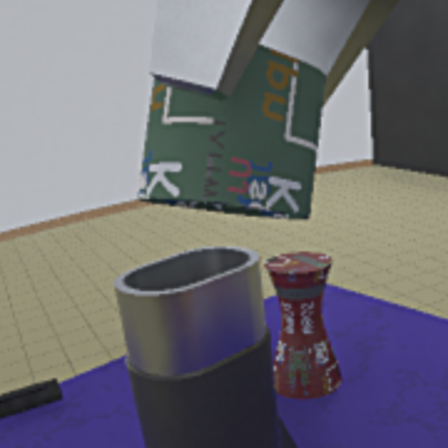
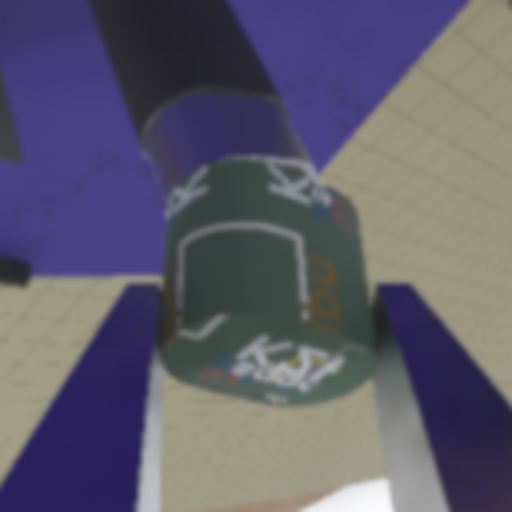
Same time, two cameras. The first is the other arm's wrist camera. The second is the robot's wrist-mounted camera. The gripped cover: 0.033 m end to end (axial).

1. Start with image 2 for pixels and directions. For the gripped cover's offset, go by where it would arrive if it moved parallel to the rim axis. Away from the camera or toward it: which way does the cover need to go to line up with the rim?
away

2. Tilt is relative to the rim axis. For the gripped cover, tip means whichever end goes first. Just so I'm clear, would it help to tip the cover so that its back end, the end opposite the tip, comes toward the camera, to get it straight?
No

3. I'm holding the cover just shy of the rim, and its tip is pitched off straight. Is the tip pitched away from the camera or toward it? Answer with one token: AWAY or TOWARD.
AWAY

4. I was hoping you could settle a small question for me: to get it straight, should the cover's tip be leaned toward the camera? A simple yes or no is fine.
Yes

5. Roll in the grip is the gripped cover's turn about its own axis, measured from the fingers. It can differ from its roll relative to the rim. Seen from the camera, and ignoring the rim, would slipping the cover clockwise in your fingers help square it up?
No

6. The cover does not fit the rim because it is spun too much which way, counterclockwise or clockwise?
clockwise

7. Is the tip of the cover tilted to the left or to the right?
The tip is tilted to the right.

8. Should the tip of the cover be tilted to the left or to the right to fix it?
The tip should be tilted to the left.

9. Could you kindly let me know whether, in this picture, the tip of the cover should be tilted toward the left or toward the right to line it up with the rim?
The tip should be tilted toward the left.
